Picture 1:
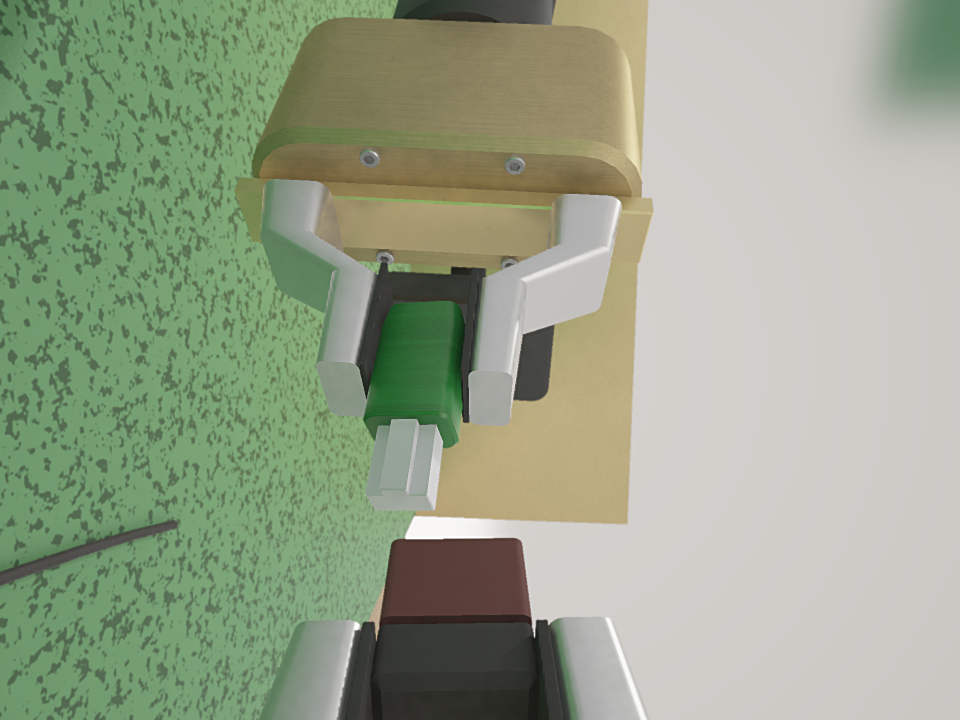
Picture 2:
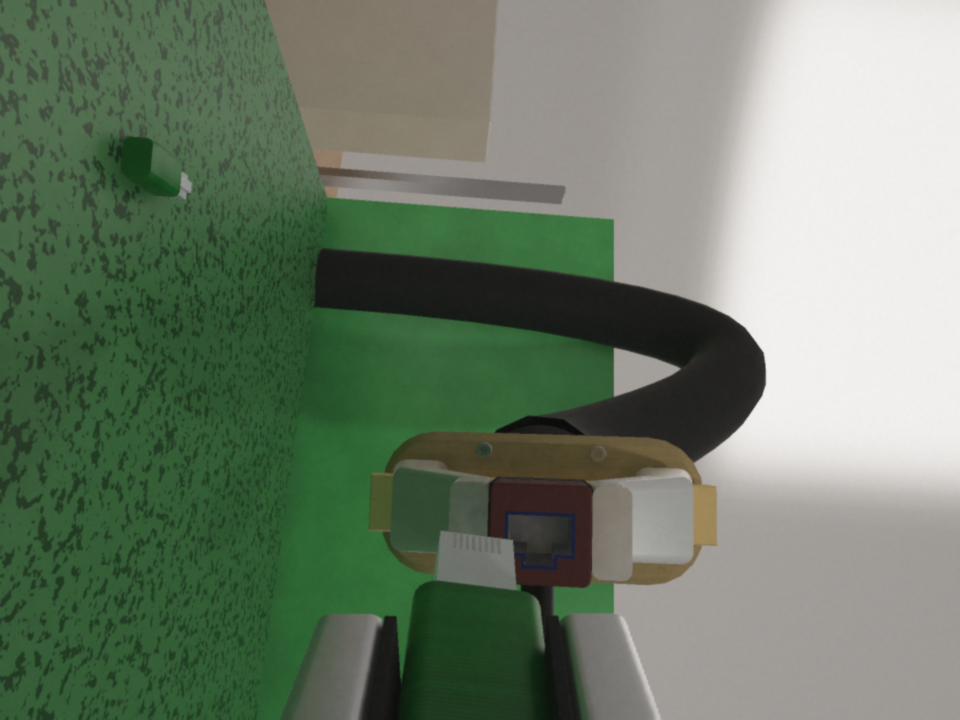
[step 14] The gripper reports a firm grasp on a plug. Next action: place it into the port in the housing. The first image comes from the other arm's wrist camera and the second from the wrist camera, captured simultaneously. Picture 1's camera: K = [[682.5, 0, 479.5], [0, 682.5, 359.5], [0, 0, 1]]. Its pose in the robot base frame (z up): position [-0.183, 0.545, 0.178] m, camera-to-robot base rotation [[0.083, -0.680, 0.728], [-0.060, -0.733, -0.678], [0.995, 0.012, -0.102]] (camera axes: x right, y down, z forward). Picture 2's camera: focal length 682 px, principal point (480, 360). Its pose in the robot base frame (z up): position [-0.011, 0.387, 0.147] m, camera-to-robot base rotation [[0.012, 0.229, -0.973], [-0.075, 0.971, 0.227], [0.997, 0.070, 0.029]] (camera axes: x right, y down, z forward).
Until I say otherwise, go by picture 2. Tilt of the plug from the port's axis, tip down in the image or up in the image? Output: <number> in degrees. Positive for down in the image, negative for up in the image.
-30
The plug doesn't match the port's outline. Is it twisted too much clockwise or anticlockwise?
clockwise
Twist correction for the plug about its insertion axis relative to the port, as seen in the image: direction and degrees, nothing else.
counterclockwise 9°
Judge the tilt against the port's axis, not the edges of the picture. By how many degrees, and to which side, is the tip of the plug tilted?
4° to the left
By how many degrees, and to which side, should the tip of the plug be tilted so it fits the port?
4° to the right
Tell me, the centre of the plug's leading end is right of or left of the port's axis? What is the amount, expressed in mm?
Left, 10.6 mm
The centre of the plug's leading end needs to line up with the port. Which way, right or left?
Right
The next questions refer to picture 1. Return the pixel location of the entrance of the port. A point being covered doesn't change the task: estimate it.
(457, 587)
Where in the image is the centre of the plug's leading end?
(400, 503)
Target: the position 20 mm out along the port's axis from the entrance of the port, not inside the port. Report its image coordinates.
(457, 510)
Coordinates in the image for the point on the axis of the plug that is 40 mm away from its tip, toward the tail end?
(426, 334)
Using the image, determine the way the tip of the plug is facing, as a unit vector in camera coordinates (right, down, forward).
[-0.07, 0.80, -0.60]
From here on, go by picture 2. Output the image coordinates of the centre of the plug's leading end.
(473, 551)
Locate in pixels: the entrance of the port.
(539, 534)
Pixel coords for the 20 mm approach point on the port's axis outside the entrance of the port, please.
(539, 550)
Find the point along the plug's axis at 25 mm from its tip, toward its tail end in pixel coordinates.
(472, 679)
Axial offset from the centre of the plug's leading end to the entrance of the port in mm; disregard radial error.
22.1 mm
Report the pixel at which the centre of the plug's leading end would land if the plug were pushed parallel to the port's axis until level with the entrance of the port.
(484, 533)
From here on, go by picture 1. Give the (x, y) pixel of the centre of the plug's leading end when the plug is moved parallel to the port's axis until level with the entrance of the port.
(388, 587)
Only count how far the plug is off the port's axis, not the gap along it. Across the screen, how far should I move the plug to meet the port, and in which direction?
10.6 mm to the right
